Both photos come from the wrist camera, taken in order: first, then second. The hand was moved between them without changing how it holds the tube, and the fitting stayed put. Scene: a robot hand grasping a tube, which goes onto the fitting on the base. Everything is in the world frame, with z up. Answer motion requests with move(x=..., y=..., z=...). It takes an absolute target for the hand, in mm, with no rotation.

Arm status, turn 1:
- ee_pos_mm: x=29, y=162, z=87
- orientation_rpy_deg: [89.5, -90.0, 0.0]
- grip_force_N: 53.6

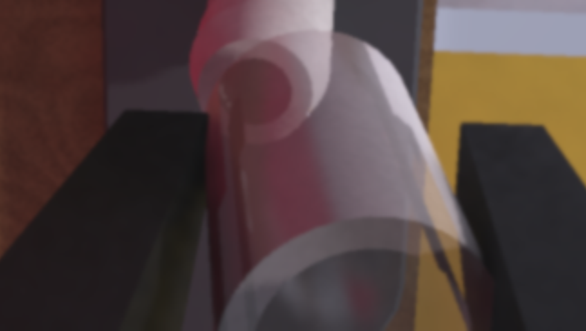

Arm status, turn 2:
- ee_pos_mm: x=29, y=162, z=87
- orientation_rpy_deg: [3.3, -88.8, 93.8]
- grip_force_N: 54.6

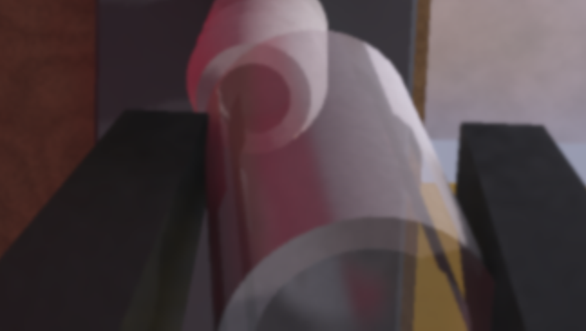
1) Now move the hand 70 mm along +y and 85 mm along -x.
move(x=-56, y=232, z=87)
